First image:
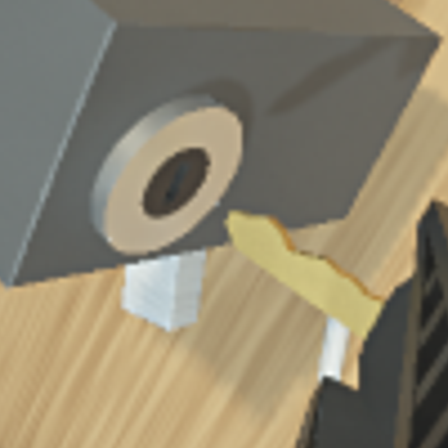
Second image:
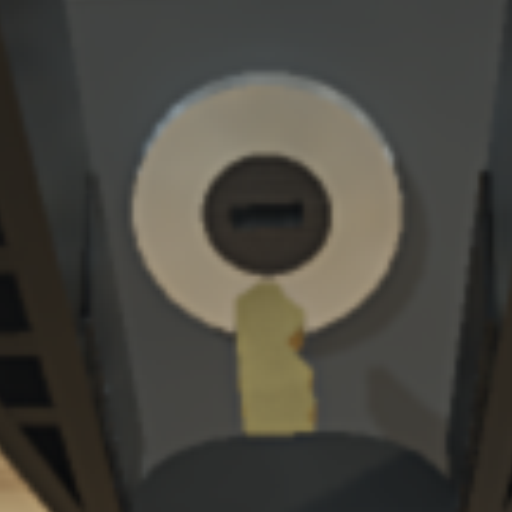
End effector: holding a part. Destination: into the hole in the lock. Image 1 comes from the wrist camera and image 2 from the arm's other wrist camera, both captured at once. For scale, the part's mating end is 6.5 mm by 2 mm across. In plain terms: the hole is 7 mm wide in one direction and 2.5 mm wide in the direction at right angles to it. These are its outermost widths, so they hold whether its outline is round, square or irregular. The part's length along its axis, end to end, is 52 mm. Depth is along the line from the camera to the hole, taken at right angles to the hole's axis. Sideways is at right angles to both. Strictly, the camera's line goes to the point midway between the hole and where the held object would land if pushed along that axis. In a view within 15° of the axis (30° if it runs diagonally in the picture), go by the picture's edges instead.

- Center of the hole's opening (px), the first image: (176, 183)
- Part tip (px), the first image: (232, 216)
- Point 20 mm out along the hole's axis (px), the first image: (271, 269)
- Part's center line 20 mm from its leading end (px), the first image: (341, 293)
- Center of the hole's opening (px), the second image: (267, 215)
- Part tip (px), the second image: (267, 292)
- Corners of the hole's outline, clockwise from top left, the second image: (229, 205), (302, 201), (304, 225), (231, 229)
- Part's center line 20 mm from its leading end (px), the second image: (280, 407)
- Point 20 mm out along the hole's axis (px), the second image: (263, 309)
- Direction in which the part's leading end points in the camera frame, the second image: [-0.08, -0.64, 0.77]
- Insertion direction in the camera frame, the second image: [-0.01, -0.59, 0.81]
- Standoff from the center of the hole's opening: 8.4 mm
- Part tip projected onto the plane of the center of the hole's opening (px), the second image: (268, 254)
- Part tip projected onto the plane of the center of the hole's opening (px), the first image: (194, 181)

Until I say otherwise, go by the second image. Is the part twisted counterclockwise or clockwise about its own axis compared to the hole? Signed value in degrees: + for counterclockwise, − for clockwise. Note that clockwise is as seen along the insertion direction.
-3

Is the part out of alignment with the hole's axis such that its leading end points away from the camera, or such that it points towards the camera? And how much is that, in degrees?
3° towards

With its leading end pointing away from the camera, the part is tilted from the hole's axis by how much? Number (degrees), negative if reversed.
-3

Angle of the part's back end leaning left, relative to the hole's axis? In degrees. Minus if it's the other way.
-4

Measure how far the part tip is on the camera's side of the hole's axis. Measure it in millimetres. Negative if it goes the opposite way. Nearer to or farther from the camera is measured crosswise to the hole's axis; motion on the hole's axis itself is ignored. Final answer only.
-3.9

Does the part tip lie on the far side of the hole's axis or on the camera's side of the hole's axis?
Far side
